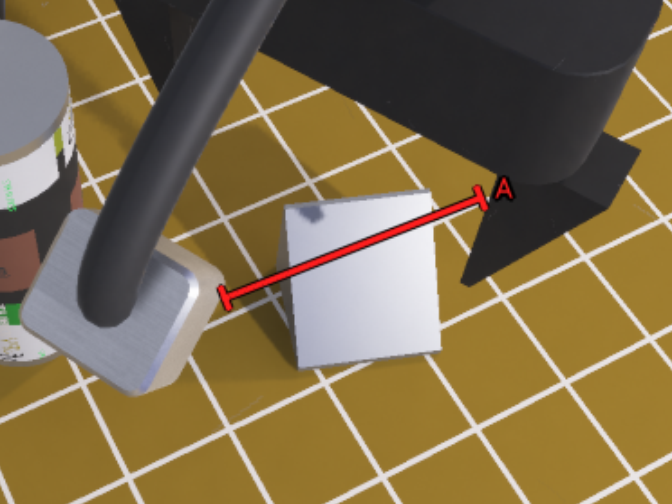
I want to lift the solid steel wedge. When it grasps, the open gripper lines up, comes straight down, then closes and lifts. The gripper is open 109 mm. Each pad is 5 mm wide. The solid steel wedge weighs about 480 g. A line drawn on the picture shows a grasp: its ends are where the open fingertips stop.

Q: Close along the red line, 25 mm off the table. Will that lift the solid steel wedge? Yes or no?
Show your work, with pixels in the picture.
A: Open fingertips: (224, 298) and (480, 197)
Way in: clear.
The fingers overlap it by 19 mm from their tips.
Width at the pads: 57 mm
Once gripped, the pads press on it about 5° from head-on.
Weight: about 480 g
Center of mass: (357, 273), 9 mm horizontally from the middle of where it's gripped
The pads can hold that.
Answer: Yes
